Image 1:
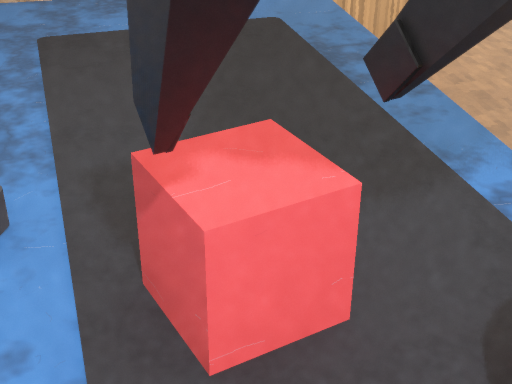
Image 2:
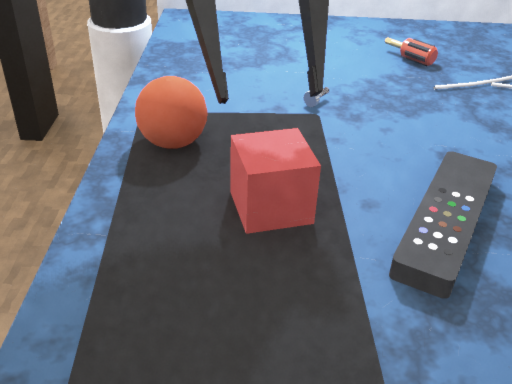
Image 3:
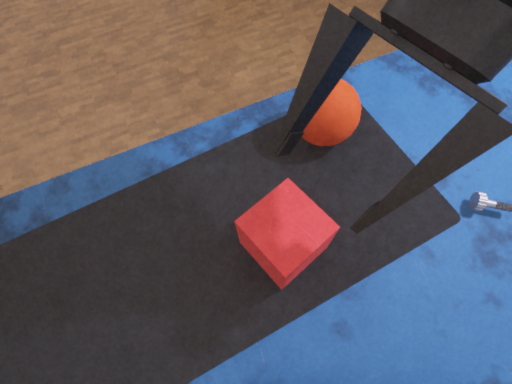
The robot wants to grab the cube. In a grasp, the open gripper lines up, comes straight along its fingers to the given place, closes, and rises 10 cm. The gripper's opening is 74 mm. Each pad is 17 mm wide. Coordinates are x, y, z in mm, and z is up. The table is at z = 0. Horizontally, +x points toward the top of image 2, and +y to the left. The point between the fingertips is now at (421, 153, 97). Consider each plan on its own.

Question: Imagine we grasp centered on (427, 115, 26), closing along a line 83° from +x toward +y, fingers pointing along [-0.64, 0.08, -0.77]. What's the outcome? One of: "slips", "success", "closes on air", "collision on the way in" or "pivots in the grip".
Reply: collision on the way in

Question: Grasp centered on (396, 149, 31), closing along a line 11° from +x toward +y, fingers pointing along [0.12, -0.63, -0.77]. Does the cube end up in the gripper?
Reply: Yes.

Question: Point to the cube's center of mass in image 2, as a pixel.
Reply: (272, 179)

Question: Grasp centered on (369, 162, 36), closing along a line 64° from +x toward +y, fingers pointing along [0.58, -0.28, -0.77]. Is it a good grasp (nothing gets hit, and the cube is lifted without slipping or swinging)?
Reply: No.

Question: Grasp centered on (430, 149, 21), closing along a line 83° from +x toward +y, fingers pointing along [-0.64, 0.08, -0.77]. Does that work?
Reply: No

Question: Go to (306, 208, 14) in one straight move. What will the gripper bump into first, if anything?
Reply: The cube
